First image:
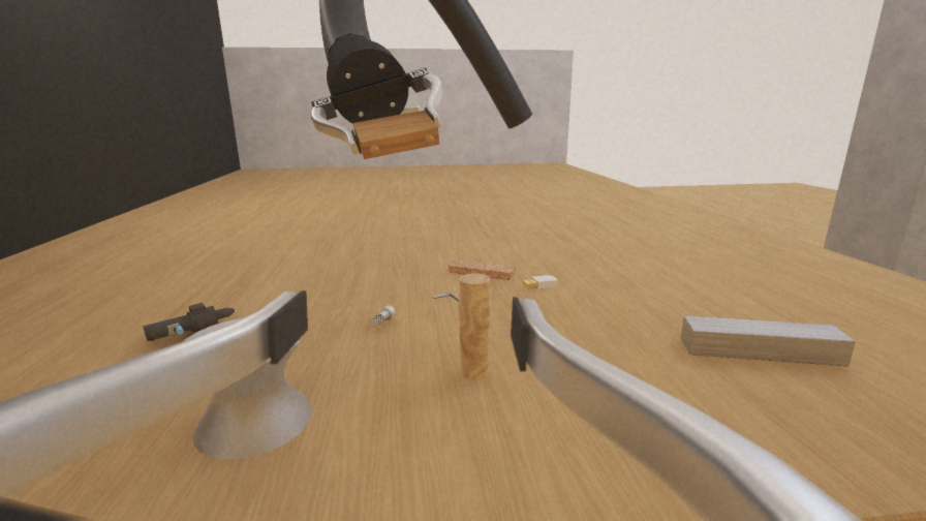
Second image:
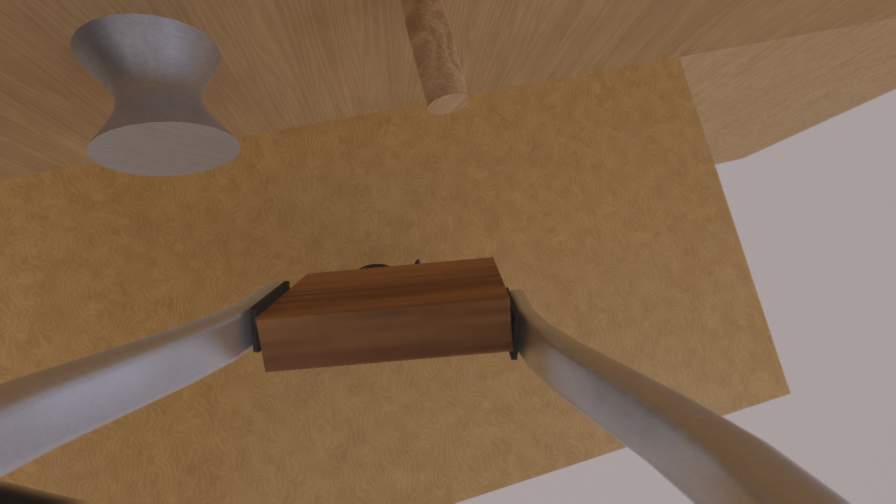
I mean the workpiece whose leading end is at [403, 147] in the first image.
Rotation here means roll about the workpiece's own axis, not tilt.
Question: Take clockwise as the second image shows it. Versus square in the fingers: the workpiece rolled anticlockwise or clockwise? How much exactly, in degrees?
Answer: 7° anticlockwise
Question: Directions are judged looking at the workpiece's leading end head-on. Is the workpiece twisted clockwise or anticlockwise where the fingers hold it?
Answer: clockwise
